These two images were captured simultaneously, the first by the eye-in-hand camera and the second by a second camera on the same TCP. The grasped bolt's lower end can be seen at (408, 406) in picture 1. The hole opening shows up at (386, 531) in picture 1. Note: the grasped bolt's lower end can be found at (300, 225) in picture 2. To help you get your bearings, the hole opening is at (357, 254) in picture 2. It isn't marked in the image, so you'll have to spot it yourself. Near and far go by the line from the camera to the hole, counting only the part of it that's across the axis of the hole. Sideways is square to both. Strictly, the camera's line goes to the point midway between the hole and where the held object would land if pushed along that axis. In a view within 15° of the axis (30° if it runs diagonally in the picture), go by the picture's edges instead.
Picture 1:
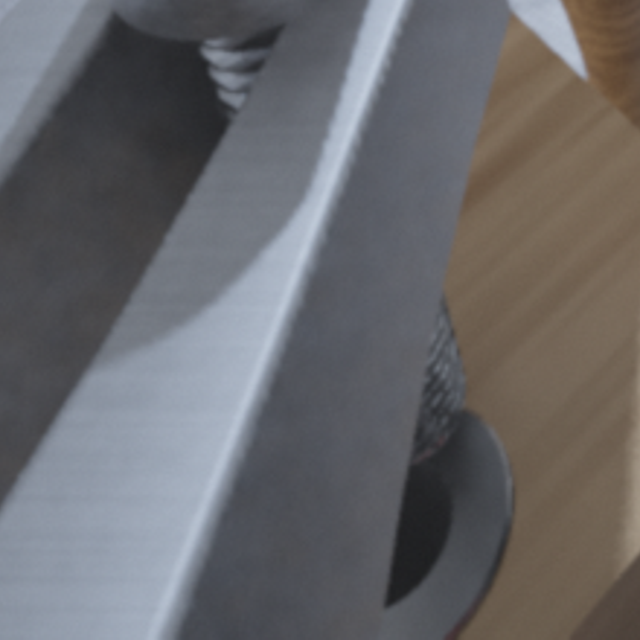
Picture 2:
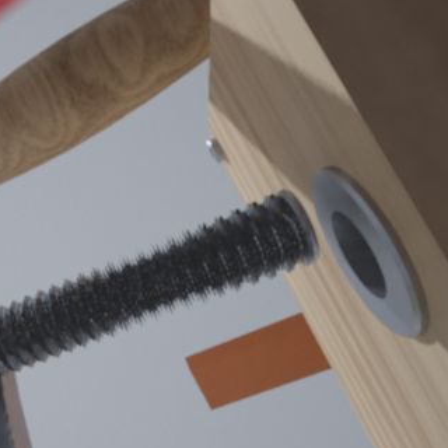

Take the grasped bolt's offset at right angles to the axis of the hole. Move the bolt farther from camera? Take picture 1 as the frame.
No
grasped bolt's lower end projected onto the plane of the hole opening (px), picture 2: (320, 216)
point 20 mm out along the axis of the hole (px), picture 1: (321, 420)
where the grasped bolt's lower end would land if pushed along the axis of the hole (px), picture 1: (413, 418)
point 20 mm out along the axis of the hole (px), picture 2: (172, 330)
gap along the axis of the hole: 2 mm
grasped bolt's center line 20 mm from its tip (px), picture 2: (136, 289)
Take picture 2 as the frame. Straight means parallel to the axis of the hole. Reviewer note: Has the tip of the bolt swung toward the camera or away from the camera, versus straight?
The tip has swung 2° away from the camera.
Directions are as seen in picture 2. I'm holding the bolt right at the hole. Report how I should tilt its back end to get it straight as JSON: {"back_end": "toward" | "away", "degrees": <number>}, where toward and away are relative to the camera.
{"back_end": "away", "degrees": 2}
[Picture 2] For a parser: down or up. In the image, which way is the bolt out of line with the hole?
up
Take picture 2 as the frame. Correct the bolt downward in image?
Yes
